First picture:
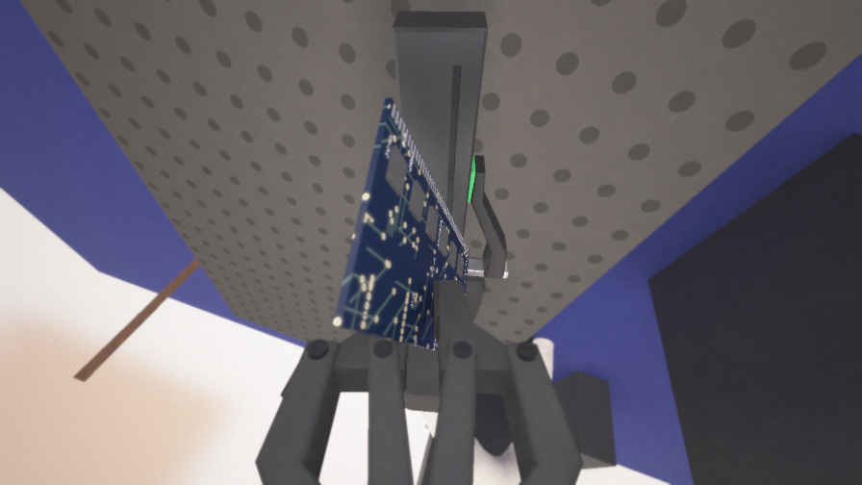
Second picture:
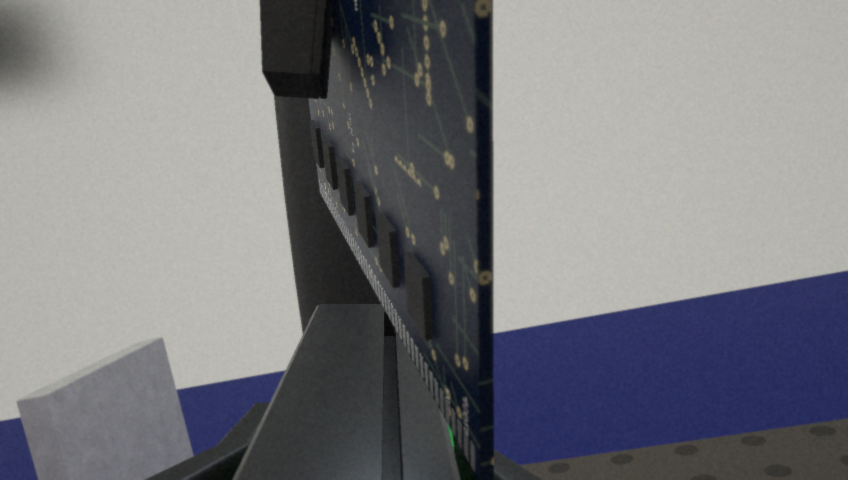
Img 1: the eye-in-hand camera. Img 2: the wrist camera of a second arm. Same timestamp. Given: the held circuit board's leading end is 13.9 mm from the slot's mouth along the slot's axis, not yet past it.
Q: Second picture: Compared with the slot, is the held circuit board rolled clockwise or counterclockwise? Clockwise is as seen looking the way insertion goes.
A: Counterclockwise

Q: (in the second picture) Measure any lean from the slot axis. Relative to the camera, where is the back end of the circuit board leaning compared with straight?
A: Toward the camera

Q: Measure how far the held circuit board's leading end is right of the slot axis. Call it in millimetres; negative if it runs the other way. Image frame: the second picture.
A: -2.6

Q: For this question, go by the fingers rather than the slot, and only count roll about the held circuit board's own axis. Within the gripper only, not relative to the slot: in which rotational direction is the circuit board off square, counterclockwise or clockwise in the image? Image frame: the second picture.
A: Counterclockwise

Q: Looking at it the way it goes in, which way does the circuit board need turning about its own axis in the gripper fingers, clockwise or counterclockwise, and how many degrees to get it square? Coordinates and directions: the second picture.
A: 18.4° clockwise

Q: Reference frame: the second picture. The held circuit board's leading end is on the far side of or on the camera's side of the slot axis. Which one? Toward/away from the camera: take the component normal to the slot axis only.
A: Far side

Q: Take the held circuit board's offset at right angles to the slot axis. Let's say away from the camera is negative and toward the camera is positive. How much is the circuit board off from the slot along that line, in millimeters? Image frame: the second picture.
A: -7.8 mm

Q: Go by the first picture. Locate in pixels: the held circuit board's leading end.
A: (443, 202)

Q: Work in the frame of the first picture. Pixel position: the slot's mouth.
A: (450, 193)

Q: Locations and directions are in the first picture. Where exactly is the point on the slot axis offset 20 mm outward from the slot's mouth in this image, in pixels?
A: (449, 229)

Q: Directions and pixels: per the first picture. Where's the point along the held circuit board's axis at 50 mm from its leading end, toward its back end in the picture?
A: (425, 347)

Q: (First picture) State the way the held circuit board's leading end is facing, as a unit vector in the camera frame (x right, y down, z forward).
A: [0.12, -0.93, 0.36]

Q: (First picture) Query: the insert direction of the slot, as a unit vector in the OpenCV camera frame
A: [0.05, -0.77, 0.64]

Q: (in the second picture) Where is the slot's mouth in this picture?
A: (390, 377)

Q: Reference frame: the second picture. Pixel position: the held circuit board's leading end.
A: (375, 285)

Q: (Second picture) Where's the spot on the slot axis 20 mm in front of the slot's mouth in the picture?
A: (391, 256)

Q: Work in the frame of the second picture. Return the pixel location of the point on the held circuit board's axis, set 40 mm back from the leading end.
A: (354, 47)

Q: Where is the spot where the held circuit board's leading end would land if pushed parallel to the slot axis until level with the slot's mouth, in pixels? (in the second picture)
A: (375, 363)

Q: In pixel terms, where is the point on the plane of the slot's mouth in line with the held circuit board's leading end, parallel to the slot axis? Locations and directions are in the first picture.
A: (444, 178)

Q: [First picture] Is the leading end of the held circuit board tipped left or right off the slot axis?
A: Right
